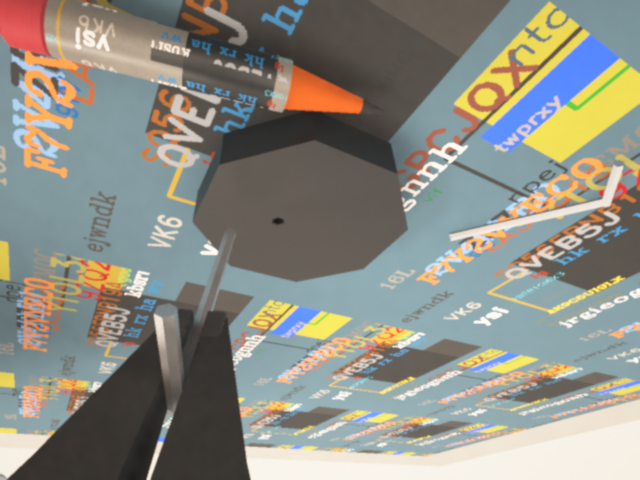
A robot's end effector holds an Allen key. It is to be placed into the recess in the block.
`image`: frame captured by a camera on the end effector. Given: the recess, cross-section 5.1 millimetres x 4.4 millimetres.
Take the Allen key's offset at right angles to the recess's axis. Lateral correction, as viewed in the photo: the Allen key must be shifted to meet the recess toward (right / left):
Right
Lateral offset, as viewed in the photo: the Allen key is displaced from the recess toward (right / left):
Left
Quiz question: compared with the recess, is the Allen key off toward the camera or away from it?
Toward it
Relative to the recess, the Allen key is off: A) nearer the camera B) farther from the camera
A
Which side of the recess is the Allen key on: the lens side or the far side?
the lens side
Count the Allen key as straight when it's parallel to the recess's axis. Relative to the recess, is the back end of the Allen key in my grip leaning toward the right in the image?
No
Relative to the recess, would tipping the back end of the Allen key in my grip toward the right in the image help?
Yes
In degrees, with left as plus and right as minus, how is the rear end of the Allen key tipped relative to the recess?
+5°
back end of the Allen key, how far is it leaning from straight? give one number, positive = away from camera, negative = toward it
-21°
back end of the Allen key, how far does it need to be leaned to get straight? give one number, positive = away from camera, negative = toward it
+21°
